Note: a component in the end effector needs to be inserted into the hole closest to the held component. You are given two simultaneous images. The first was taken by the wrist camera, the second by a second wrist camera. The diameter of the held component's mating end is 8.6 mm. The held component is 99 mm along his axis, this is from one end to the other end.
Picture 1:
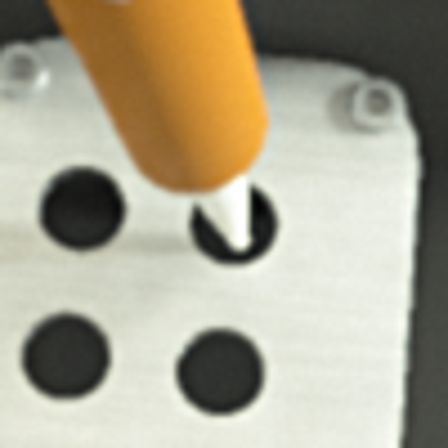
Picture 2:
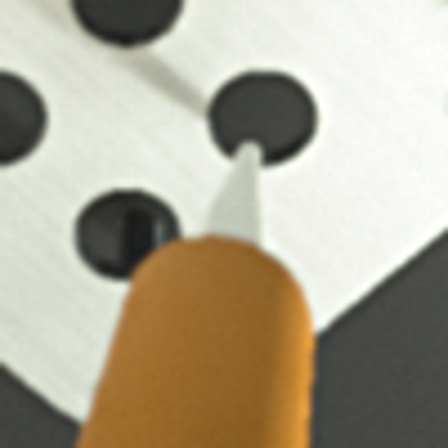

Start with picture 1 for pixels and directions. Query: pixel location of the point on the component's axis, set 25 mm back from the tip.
x=206, y=156

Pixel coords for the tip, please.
x=239, y=241

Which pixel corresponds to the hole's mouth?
x=233, y=223

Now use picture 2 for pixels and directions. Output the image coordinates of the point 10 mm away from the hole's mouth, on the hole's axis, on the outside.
x=271, y=178

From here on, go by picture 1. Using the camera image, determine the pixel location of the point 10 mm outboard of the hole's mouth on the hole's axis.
x=241, y=193

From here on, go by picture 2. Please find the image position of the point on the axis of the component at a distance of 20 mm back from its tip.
x=231, y=248

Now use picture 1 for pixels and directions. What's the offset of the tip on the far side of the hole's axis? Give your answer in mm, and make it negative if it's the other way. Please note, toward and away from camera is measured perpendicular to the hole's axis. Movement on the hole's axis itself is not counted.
-2.4

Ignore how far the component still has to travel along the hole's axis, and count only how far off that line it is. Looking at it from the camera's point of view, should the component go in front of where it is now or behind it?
behind

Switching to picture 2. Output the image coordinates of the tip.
x=249, y=152

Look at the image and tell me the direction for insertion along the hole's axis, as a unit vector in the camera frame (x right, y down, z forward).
[0.00, -0.33, 0.94]

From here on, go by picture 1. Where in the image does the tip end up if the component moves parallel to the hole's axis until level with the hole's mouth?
x=238, y=245

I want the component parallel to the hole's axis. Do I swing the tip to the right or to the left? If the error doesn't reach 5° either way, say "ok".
left

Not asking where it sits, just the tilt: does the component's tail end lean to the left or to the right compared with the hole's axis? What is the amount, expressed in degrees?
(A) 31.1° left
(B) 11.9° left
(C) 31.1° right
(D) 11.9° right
B

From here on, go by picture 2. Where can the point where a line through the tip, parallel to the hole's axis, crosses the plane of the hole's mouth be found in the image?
x=247, y=142

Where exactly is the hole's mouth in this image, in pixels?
x=262, y=119

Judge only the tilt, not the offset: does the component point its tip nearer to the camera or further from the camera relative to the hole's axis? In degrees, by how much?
10.0° further

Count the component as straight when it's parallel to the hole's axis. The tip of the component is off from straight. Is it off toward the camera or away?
away

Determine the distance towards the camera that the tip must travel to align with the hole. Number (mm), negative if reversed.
2.1

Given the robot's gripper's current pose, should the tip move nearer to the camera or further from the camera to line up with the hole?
nearer
